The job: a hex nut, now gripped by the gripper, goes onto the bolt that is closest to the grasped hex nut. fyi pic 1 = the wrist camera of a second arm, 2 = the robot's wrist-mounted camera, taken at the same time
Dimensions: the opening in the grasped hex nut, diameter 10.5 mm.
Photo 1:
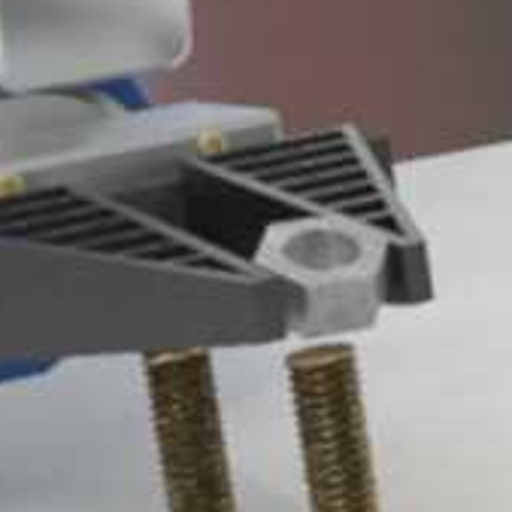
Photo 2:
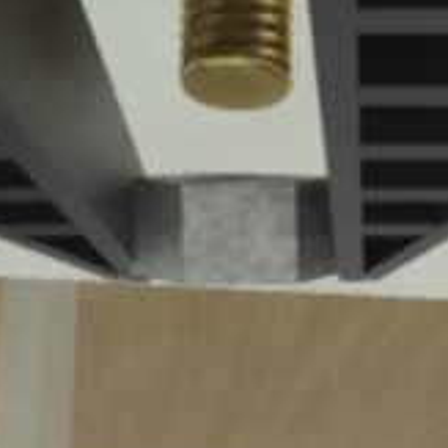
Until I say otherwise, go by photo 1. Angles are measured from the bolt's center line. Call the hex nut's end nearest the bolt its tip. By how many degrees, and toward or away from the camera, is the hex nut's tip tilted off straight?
23 degrees, away from the camera.

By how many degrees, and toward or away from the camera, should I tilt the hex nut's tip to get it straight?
23 degrees, toward the camera.

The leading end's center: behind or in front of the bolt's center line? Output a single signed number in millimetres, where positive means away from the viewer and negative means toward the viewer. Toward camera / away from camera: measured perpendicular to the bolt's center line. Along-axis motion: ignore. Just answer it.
-2.7

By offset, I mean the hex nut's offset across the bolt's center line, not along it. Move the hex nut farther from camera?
Yes

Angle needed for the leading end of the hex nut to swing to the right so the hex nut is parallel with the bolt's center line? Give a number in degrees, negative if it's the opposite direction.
9

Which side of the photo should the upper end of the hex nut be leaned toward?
The left.

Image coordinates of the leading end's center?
[320, 303]

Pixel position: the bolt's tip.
[319, 350]

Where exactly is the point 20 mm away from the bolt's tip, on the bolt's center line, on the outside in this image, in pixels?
[296, 207]

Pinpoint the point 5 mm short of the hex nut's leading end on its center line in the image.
[321, 272]

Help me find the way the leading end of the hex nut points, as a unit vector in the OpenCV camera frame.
[-0.12, 0.89, 0.45]

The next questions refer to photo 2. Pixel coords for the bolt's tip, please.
[235, 88]

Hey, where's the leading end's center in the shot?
[236, 176]

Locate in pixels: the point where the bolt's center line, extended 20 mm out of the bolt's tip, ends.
[229, 311]

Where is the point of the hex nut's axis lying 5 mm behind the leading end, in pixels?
[237, 234]

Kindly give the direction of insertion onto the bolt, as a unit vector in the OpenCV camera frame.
[0.00, -0.97, 0.23]

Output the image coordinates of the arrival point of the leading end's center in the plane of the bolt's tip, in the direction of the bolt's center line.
[238, 103]

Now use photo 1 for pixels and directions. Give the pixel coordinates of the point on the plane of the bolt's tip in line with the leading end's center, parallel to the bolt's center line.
[328, 353]

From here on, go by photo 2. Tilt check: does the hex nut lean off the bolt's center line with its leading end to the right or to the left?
Left

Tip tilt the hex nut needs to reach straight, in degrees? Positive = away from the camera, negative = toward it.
+24°

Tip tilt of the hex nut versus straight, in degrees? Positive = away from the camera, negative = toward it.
-24°
